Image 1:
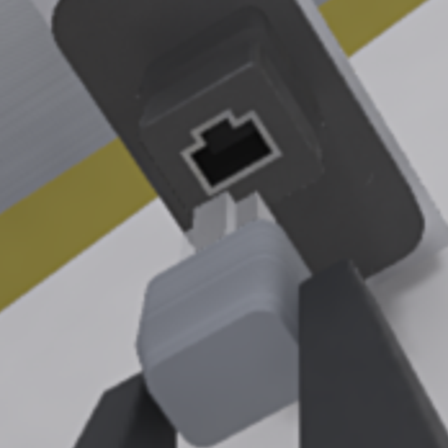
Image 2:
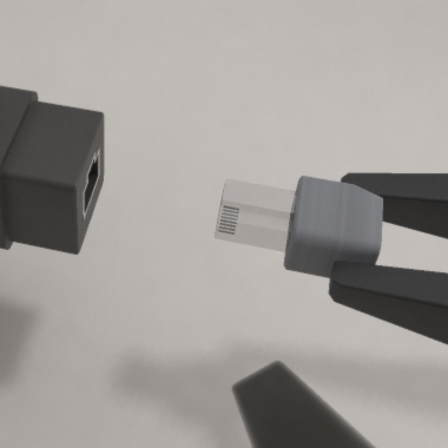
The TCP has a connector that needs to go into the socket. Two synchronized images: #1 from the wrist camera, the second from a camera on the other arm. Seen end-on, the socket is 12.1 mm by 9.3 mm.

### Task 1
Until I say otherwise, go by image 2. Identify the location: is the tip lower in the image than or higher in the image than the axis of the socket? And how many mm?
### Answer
0.1 mm higher
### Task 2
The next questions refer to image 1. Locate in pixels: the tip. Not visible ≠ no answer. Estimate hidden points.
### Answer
(232, 231)
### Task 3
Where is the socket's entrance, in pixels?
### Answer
(231, 153)
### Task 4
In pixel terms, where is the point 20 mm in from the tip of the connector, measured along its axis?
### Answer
(231, 313)
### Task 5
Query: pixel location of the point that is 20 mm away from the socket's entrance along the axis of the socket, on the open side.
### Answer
(230, 205)
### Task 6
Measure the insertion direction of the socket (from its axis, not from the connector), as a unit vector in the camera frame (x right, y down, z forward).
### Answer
[0.00, -0.21, 0.98]
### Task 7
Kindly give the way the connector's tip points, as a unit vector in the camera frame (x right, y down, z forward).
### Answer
[0.00, -0.21, 0.98]
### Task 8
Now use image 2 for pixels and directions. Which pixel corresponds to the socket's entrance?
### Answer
(91, 184)
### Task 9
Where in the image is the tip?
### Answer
(220, 208)
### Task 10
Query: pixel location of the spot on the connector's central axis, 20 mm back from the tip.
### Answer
(315, 226)
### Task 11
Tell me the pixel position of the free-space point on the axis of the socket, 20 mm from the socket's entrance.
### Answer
(181, 201)
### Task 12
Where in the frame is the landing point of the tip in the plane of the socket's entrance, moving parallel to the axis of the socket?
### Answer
(91, 183)
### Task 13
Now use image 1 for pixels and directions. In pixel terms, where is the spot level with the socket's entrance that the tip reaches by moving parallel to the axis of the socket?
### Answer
(232, 153)
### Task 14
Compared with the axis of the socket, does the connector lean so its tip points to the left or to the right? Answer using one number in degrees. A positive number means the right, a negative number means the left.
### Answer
0
